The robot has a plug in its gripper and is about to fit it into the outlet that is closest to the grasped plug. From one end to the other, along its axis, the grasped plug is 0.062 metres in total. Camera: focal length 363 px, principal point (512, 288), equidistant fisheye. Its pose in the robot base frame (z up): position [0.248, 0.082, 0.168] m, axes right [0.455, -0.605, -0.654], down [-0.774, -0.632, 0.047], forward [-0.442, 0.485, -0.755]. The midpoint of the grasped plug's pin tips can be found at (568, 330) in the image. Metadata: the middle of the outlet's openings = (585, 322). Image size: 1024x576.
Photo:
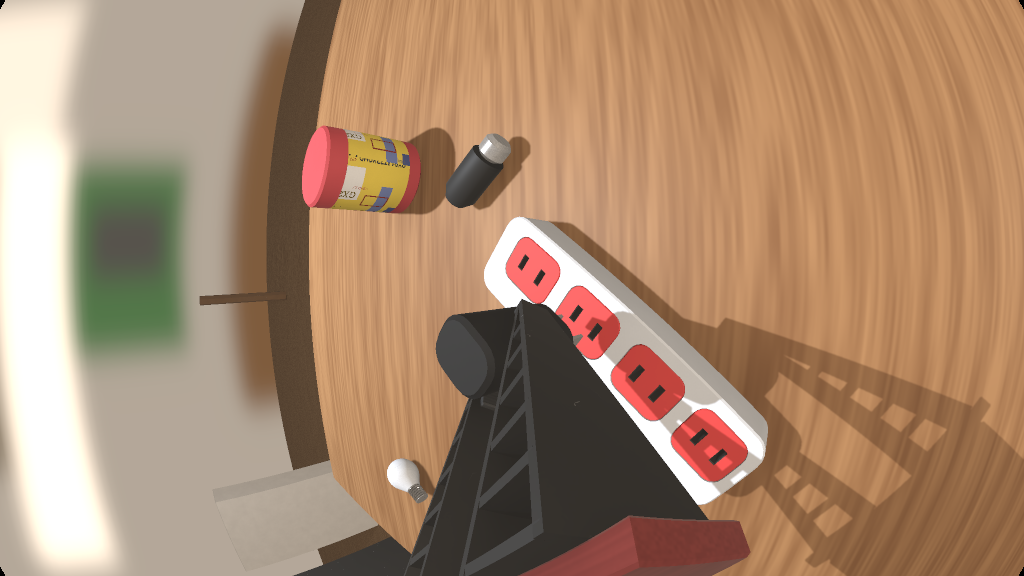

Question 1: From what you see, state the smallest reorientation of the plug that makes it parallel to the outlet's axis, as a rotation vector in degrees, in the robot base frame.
[0, 0, 0]
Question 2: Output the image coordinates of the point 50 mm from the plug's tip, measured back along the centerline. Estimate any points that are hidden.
(488, 351)
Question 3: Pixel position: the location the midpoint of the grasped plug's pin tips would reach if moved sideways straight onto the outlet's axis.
(571, 326)
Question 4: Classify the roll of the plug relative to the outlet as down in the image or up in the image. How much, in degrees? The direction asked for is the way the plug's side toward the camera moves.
0 degrees
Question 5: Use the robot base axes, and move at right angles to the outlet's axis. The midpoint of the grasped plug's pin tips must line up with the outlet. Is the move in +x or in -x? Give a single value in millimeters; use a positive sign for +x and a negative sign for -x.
2.3
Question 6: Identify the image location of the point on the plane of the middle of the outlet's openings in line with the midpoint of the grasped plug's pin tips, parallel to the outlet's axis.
(582, 326)
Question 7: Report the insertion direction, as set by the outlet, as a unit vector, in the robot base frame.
[0.00, 0.00, -1.00]
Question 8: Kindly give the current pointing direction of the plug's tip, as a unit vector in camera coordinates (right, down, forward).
[0.65, -0.05, 0.76]
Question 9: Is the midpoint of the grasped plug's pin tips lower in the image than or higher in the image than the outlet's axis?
Lower
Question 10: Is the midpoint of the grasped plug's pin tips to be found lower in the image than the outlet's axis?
Yes
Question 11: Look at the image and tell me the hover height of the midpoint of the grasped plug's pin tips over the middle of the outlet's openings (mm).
12.1 mm
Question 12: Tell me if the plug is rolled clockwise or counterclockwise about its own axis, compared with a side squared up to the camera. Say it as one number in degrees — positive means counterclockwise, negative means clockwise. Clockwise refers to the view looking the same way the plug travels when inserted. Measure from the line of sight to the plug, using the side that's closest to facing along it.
34
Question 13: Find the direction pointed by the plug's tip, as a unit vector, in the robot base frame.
[0.00, 0.00, -1.00]
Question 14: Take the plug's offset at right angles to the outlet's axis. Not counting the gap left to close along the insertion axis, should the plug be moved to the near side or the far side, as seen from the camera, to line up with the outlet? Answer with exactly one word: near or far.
near
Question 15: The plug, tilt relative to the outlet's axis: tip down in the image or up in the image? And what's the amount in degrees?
0 degrees
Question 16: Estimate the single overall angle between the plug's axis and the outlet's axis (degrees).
0 degrees
